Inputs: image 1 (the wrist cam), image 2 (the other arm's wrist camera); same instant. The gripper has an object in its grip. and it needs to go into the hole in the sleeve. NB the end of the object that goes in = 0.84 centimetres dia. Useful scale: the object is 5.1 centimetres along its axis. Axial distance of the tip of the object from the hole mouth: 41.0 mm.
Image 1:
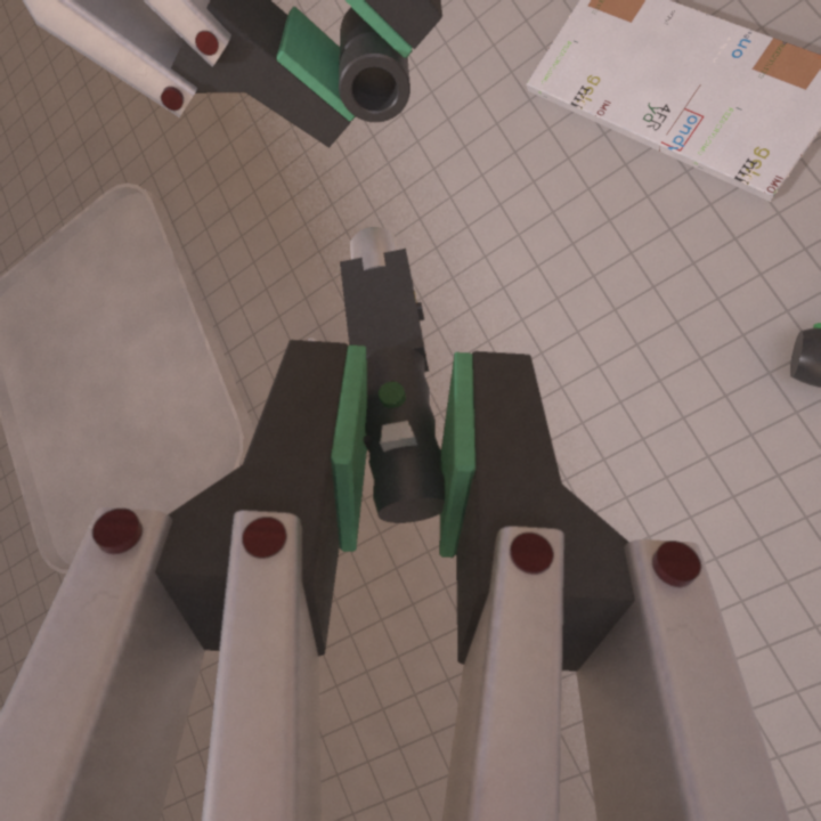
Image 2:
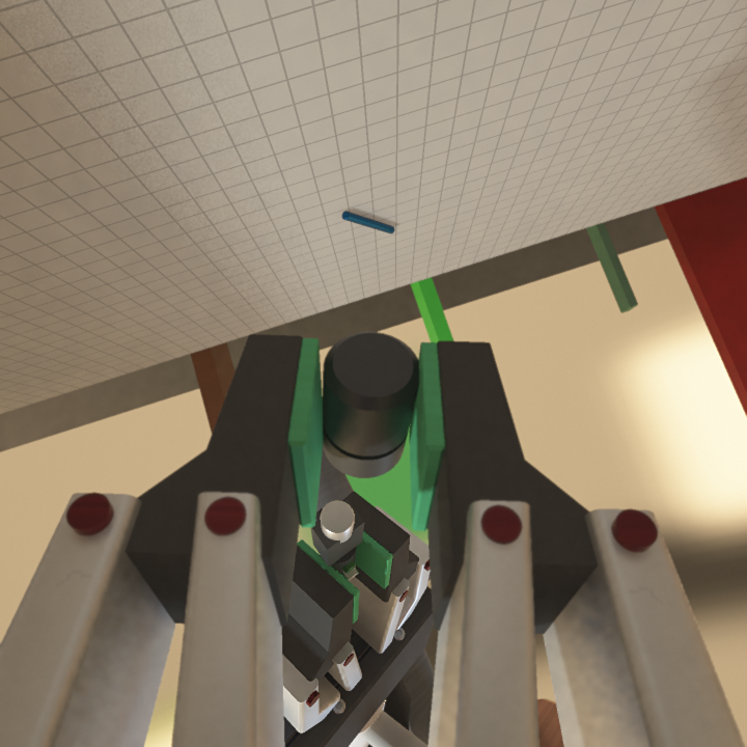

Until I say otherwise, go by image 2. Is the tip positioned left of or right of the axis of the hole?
left
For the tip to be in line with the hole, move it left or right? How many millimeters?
right, 4 mm
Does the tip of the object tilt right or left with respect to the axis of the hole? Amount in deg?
left, 1°
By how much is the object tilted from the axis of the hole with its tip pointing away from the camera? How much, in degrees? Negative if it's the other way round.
-6
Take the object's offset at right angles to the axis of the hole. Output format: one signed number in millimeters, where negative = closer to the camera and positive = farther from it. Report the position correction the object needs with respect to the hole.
-2
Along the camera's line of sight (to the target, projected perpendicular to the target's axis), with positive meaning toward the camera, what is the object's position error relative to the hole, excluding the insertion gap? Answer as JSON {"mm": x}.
{"mm": -2}
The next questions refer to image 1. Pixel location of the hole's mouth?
(374, 90)
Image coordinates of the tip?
(372, 243)
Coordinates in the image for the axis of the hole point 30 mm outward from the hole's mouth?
(378, 184)
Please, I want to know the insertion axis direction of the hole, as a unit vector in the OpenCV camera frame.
[-0.05, -0.85, 0.53]
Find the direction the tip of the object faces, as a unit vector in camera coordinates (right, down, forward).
[-0.14, -0.87, 0.48]
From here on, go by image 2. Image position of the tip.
(337, 516)
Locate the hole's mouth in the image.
(363, 441)
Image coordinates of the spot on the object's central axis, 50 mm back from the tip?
(338, 561)
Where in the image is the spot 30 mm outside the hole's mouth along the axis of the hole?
(355, 506)
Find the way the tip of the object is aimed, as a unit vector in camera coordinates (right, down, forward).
[0.05, -0.51, -0.86]
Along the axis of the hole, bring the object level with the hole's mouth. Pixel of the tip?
(342, 432)
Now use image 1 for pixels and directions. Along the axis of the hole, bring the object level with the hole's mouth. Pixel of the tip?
(369, 109)
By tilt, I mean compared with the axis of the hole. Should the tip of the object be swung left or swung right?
It should be swung right.
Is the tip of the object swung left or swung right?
It's swung left.
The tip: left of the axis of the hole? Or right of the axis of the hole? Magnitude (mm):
left, 1 mm
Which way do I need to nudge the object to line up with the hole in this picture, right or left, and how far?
Right, 1 mm
